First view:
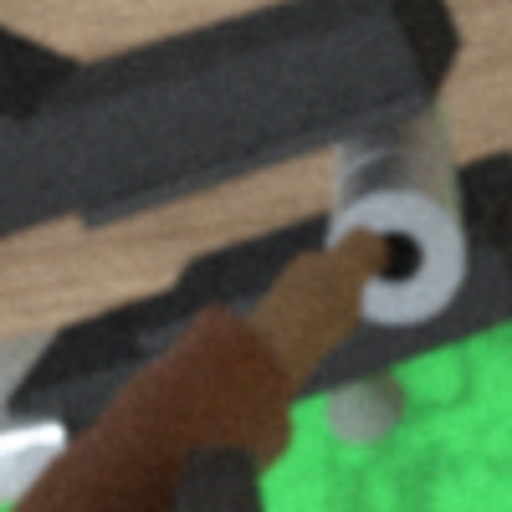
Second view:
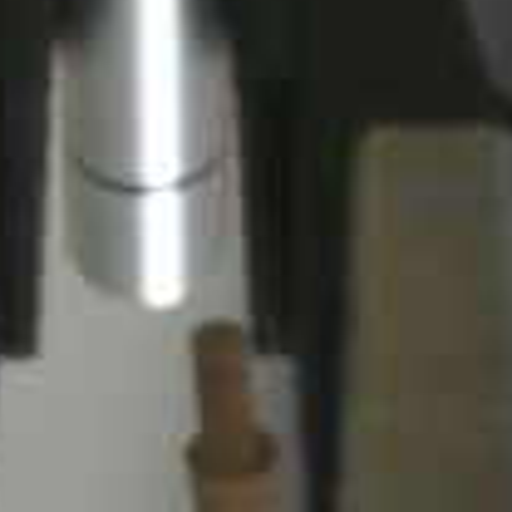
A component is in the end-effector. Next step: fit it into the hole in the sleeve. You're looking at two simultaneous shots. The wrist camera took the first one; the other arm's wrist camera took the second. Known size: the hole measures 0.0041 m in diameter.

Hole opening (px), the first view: [396, 257]
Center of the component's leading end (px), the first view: [363, 249]
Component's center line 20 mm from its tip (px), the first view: [250, 375]
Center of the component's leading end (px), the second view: [217, 334]
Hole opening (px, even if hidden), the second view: [147, 234]
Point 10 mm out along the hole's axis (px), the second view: [149, 345]
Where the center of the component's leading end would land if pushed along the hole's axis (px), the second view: [217, 241]
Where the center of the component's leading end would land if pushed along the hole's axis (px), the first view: [364, 209]
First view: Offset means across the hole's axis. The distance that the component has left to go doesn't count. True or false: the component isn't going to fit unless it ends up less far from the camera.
False
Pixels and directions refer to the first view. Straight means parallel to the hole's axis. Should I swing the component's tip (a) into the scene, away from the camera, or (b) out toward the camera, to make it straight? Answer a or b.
a
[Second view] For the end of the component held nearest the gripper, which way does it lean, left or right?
right
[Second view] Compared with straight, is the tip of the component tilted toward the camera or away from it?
The tip is tilted 18.5° away from the camera.
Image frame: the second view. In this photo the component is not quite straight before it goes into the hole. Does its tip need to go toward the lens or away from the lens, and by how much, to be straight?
Toward the lens, 18.5°
